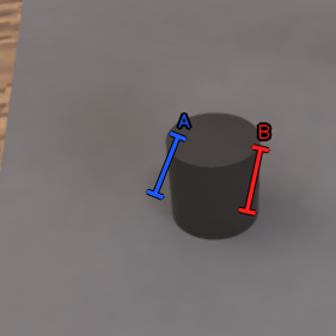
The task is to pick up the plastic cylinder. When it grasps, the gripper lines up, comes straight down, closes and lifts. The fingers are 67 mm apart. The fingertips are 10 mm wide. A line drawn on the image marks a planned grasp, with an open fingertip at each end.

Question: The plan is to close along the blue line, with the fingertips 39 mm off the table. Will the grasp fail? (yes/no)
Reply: yes
